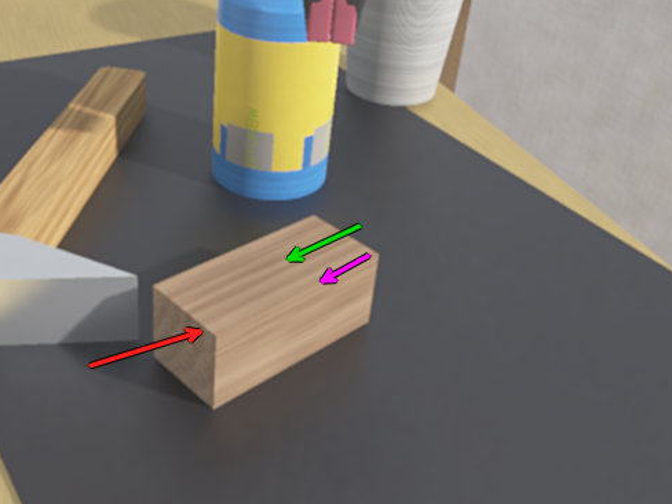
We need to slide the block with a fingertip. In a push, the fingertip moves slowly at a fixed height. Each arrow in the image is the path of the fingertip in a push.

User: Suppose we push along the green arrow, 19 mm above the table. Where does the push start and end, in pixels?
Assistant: From (359, 226) to (289, 258)

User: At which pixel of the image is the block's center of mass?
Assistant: (267, 304)

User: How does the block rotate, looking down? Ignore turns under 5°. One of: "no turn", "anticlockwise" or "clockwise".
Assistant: anticlockwise
